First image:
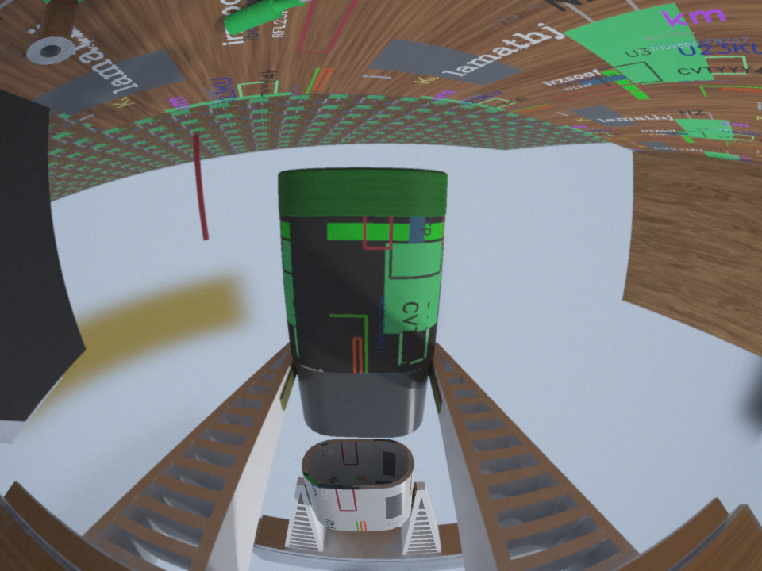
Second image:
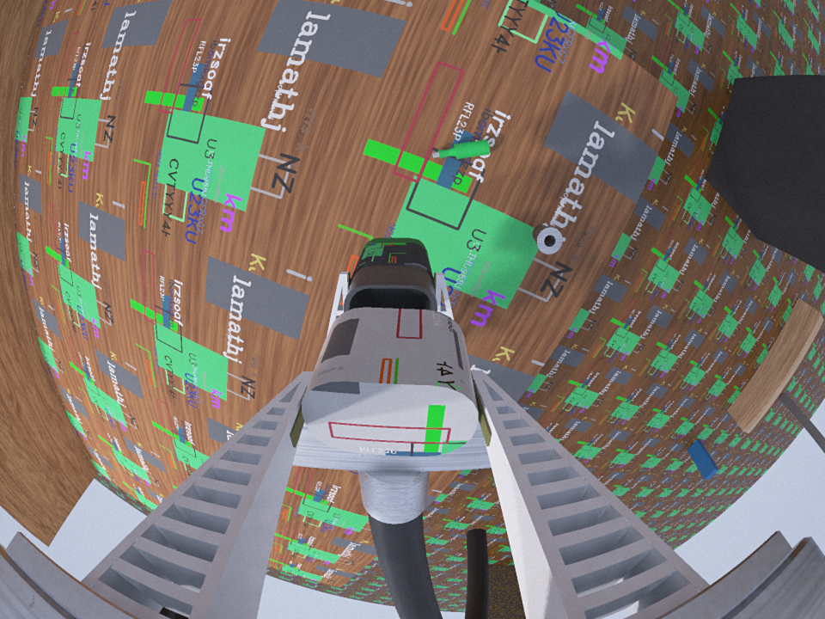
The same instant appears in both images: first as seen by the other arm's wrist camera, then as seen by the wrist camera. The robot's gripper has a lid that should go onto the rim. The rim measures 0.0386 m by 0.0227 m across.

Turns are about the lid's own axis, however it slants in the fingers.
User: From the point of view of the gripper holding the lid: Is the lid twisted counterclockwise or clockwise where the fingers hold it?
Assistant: Clockwise
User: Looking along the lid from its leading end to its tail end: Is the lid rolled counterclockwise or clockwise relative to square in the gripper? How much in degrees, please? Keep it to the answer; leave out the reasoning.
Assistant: 2° counterclockwise
